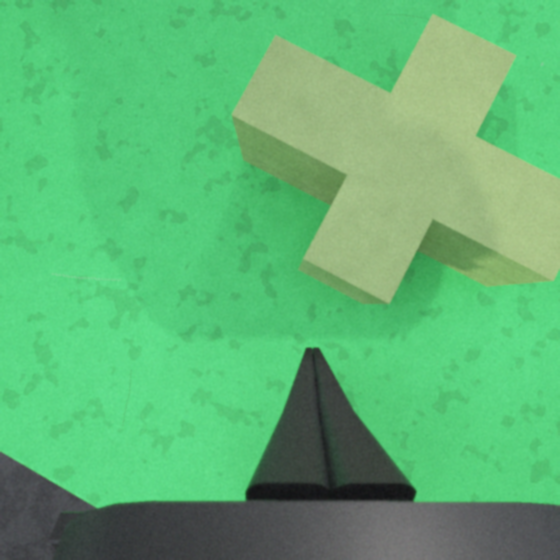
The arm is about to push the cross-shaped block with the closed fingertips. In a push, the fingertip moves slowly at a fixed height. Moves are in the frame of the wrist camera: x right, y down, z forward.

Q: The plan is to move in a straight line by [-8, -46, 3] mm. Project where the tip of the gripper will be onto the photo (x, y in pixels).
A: [287, 212]

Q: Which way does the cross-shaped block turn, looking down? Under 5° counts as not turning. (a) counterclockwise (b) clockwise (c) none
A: b

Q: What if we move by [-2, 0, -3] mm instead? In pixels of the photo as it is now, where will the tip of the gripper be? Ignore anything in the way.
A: [307, 355]

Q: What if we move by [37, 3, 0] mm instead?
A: [427, 362]

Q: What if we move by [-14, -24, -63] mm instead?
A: [260, 279]

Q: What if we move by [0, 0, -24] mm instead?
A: [319, 371]
